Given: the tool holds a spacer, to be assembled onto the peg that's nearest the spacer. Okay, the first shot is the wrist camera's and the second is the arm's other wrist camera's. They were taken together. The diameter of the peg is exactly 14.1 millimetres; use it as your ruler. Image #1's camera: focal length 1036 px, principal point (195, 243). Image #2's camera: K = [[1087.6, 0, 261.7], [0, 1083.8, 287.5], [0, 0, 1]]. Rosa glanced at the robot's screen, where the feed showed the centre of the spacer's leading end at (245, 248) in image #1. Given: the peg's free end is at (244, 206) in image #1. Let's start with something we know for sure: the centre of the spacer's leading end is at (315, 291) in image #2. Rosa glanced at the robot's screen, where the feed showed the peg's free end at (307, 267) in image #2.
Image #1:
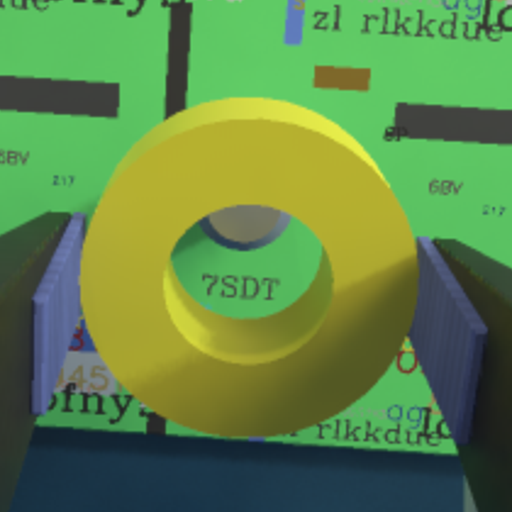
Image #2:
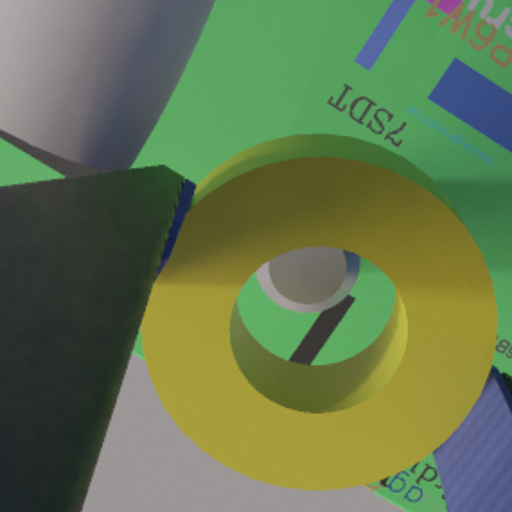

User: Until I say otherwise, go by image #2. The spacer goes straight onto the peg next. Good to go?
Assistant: Yes. It's lined up and straight, so guide it straight on.
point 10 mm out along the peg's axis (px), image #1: (245, 227)
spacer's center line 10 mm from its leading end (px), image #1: (247, 274)
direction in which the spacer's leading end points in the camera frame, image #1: [0.03, -0.30, 0.95]
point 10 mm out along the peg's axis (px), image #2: (308, 290)
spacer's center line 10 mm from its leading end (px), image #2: (317, 319)
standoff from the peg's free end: 0.0141 m
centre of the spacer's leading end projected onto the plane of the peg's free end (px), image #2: (313, 258)
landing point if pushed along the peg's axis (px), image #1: (243, 216)
